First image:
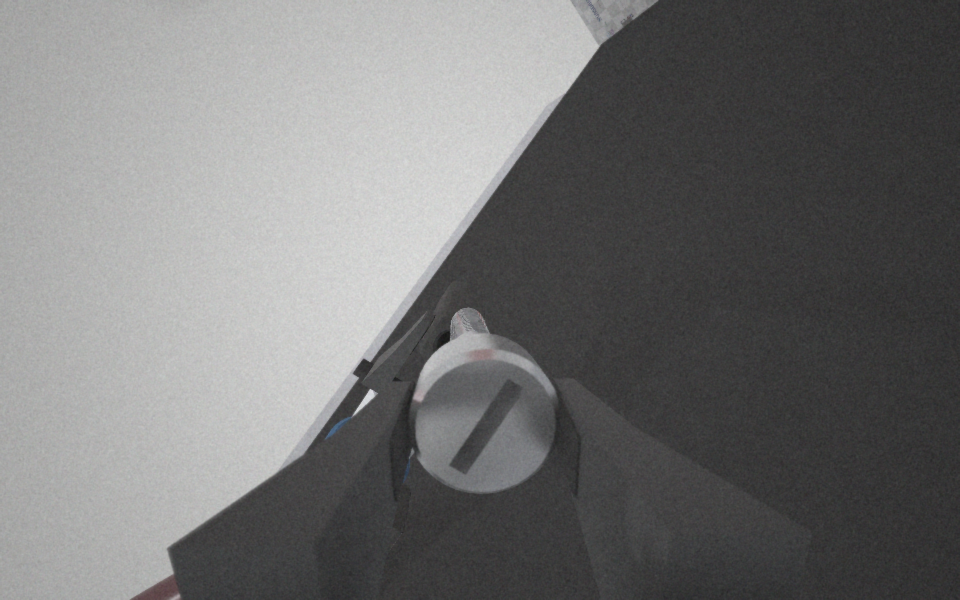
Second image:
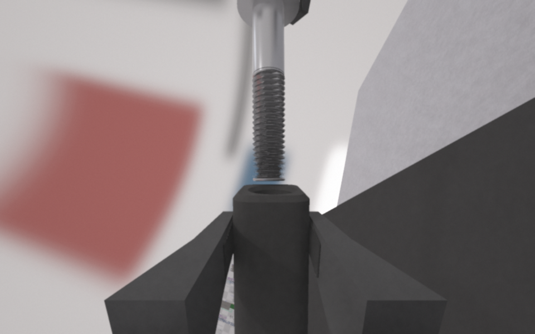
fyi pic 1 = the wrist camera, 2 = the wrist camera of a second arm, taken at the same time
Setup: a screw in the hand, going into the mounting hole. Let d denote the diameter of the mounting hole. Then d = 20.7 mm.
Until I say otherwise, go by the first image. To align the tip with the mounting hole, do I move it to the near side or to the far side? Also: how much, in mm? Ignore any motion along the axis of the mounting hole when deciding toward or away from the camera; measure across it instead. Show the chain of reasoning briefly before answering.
The first image: tip at [467, 323], mounting hole at [453, 348]
The second image: tip at [269, 180], mounting hole at [272, 189]
Let g be the gap along the axis, d the offset away from the first image's camera, and s the offset to the right in the first image
s ≈ 6.9 mm
In the first image it looks -15.5 mm out along the axis: 0.36 g + 0.93 d - 0.04 s = -15.5
In the second image it looks 5.1 mm out along the axis: 0.98 g - 0.16 d + 0.08 s = 5.1
Solving: g = 1.9 mm, d = -17.1 mm
=> far side, 17.1 mm
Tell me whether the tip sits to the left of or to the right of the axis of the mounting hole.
right
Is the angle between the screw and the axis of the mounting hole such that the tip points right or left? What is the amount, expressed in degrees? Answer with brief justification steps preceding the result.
Tip at [467, 323]
50 mm back along its center line: [471, 346]
If it were straight, that would be at [465, 355]
The difference has a component of 4.8 px right
At about 2.21 px/mm, that's 4.8 / 2.21 = 2.2 mm
Its rear end leans asin(2.2 / 50) = 3° that way, so its tip points left
=> left, 3°
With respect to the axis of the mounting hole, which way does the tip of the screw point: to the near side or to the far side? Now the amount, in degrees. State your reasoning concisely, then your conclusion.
If it were straight, the screw would be seen about 17° from end-on
It's seen about 12° from end-on
Its rear end leans 17 - 12 = 5° to the near side, so its tip points to the far side
=> far side, 5°
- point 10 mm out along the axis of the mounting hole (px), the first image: [452, 354]
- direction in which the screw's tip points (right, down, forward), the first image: [-0.07, -0.14, 0.99]
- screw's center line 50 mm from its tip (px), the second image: [268, 97]
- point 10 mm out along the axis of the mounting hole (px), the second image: [272, 169]
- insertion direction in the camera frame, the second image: [0.00, 1.00, 0.06]
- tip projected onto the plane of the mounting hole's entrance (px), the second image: [269, 183]
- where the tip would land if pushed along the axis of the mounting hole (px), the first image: [467, 322]
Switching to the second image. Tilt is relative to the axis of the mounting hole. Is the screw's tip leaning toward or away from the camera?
It's leaning toward the camera.
